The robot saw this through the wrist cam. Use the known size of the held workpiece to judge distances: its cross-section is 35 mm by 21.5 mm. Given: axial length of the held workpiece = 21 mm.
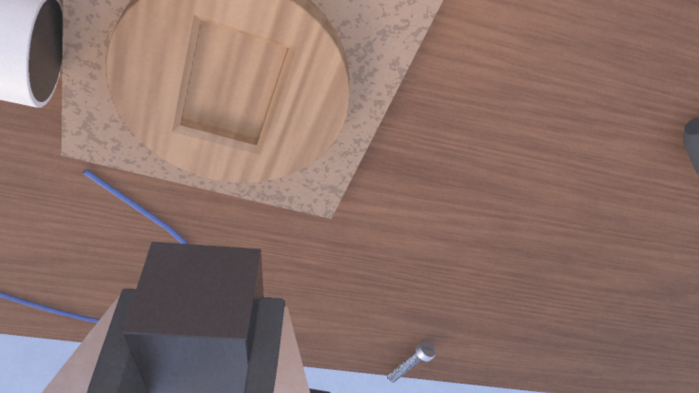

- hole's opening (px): (230, 92)
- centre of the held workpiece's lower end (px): (215, 293)
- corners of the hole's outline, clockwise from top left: (199, 23), (288, 51), (256, 149), (179, 129)
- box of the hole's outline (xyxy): [179, 23, 288, 149]
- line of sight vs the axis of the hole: 35 degrees
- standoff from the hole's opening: 77 mm
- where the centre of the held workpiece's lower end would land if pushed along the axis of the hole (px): (247, 92)
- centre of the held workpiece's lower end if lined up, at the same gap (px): (191, 294)
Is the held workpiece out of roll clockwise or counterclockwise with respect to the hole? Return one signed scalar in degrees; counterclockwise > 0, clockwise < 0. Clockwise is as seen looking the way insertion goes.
+16
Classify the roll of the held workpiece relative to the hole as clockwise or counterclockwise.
counterclockwise
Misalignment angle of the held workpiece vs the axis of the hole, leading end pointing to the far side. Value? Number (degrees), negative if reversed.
-2
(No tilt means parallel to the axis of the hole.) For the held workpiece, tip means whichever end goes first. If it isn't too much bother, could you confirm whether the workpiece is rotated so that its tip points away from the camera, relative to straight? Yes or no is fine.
No
